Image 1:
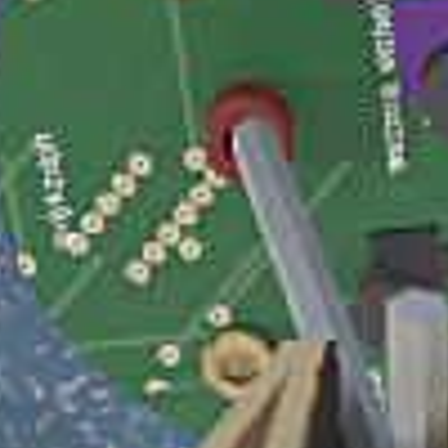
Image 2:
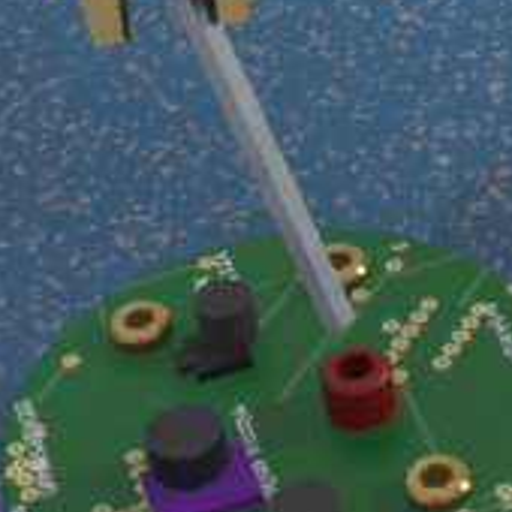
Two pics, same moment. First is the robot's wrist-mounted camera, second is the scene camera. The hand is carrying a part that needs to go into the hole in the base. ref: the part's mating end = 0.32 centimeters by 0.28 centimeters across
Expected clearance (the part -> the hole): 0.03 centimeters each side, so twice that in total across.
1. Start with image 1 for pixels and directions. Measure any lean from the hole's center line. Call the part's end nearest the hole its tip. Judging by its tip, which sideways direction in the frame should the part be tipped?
Right
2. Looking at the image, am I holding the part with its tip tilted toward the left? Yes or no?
Yes
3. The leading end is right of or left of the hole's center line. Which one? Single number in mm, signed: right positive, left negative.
0.3
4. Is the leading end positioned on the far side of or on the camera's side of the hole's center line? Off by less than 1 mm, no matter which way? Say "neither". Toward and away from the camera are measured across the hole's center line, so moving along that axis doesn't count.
camera's side
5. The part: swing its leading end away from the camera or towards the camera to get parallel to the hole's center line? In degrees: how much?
away, 10°
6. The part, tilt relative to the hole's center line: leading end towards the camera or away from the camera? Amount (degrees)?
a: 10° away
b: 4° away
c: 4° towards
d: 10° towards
d
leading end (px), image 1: (251, 135)
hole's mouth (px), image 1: (246, 142)
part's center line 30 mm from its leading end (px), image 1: (342, 376)
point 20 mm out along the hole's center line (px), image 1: (233, 231)
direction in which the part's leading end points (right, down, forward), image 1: [-0.28, -0.59, 0.76]
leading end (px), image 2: (340, 322)
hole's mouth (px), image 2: (354, 366)
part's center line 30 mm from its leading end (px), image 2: (209, 39)
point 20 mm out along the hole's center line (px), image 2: (325, 198)
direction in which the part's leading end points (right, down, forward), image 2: [0.34, 0.84, 0.42]
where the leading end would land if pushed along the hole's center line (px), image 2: (352, 390)
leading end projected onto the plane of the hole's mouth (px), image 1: (256, 102)
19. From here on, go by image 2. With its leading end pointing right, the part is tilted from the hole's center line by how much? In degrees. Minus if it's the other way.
13
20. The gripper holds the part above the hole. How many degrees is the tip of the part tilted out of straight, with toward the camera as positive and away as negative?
+12°
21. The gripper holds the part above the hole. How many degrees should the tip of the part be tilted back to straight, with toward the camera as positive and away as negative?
-12°
